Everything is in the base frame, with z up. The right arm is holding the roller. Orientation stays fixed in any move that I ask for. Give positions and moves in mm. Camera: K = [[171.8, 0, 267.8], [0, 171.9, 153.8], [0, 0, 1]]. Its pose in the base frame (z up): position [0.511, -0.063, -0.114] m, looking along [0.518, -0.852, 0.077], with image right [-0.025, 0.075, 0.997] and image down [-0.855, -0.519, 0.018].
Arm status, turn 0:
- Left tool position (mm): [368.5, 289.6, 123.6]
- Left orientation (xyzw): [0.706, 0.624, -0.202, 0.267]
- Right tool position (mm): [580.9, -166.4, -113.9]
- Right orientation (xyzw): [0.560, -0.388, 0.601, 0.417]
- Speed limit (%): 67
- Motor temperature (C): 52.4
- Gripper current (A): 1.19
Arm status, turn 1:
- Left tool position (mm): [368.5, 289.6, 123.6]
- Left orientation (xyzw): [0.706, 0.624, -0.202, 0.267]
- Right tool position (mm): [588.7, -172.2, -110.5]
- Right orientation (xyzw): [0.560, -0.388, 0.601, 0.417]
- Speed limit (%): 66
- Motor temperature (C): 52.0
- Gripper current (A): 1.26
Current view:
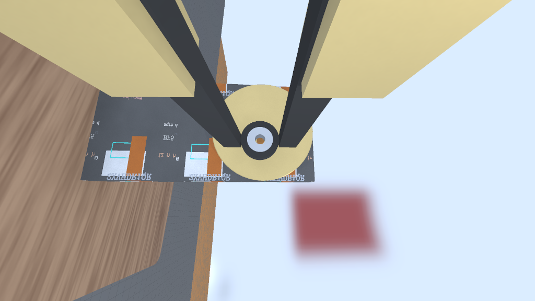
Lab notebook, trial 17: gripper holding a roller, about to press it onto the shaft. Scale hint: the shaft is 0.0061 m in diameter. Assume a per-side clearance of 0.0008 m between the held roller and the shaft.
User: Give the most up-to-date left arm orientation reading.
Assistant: [0.706, 0.624, -0.202, 0.267]
